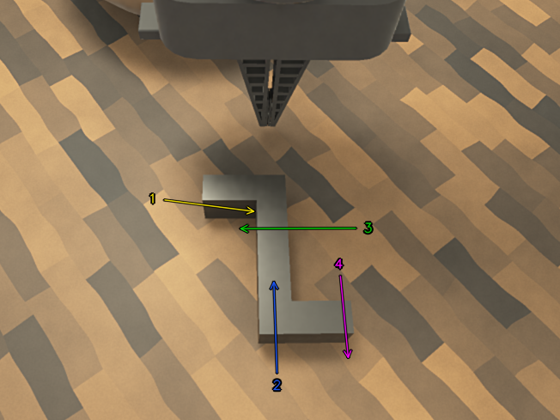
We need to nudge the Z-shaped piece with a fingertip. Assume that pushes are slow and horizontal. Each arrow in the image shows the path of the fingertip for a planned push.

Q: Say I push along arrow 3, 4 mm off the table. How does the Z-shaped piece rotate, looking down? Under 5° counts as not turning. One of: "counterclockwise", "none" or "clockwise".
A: counterclockwise
